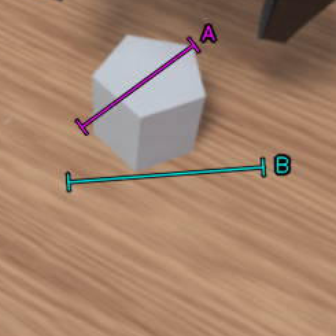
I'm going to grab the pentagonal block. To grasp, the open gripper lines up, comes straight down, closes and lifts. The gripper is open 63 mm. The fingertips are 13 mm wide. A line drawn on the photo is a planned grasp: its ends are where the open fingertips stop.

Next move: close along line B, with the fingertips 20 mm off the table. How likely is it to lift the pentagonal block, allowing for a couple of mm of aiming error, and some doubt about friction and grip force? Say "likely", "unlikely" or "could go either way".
unlikely
